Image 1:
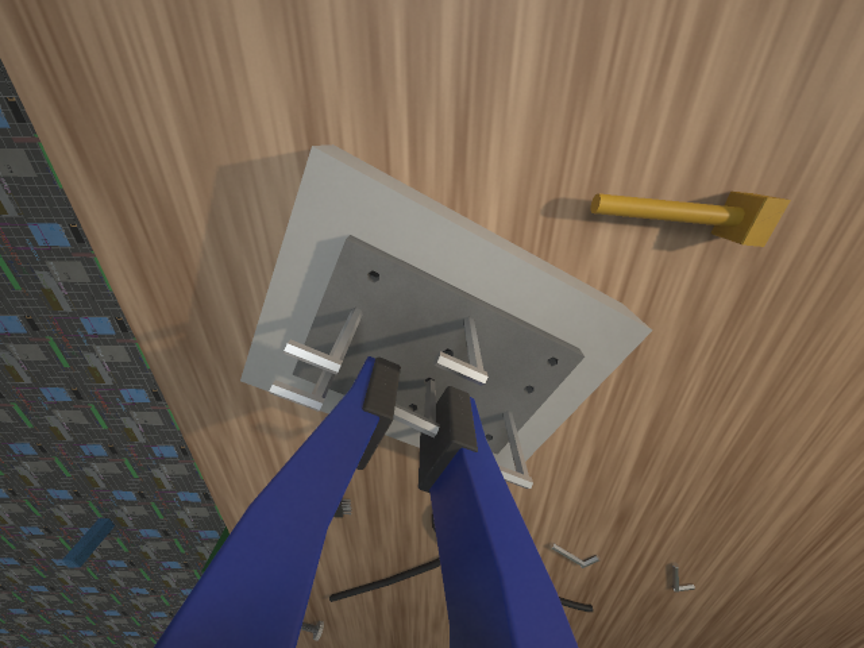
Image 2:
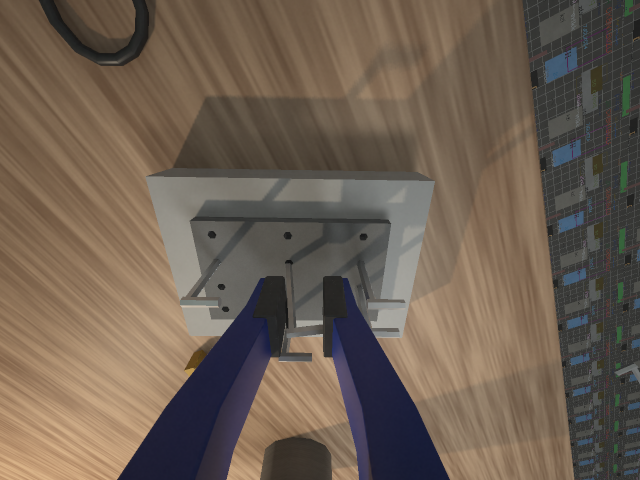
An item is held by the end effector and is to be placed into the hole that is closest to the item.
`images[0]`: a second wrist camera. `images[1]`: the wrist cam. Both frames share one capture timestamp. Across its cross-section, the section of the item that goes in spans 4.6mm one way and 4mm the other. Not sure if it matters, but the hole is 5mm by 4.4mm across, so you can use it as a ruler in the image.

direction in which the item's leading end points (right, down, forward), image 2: [-0.14, -0.67, 0.73]
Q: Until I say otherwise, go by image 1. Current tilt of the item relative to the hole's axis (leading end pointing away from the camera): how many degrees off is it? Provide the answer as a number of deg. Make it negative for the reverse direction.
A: 19
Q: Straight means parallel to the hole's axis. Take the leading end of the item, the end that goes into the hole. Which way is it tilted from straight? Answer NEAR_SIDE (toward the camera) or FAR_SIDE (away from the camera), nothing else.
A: FAR_SIDE
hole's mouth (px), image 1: (429, 381)
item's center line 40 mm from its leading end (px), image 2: (291, 331)
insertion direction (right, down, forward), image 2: [0.00, -0.43, 0.90]
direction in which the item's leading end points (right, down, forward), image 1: [0.00, -0.17, 0.99]
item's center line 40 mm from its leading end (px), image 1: (430, 426)
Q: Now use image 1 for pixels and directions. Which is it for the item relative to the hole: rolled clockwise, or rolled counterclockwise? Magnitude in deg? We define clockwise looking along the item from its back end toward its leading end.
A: Hard to tell from this view: somewhere between 17° clockwise and 15° counterclockwise. I'd look again from closer, or from another side.
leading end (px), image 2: (287, 265)
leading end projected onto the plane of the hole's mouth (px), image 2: (288, 263)
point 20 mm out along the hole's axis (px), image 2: (284, 283)
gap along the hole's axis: 2 mm
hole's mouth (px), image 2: (289, 263)
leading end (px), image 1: (430, 384)
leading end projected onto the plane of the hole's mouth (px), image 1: (431, 381)
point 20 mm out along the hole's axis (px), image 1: (428, 414)
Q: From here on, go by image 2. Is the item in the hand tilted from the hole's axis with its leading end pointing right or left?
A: left
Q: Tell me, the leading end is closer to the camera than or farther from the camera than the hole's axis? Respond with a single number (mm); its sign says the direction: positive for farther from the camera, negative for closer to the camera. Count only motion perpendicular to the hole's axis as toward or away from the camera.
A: 1
